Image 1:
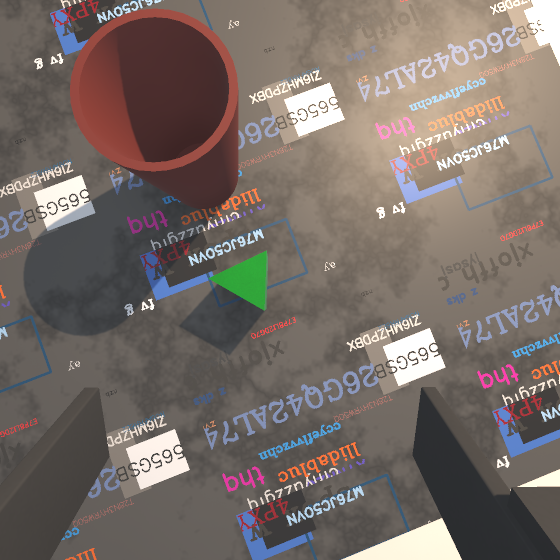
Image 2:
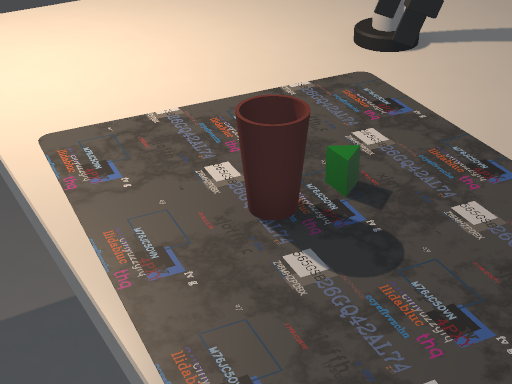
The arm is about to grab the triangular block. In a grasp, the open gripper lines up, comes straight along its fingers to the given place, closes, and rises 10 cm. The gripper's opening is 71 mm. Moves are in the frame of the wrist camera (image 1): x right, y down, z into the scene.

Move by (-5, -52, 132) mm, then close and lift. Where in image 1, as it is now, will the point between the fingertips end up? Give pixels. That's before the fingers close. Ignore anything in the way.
(264, 246)

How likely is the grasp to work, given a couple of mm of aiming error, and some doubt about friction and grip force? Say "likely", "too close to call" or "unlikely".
too close to call

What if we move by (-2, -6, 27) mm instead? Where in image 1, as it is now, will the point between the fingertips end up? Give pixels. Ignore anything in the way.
(257, 368)

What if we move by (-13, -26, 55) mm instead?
(233, 298)

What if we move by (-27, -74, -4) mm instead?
(137, 90)

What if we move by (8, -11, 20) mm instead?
(293, 355)

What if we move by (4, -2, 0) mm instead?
(276, 413)

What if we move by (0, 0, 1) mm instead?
(261, 418)

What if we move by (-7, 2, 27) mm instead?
(241, 392)
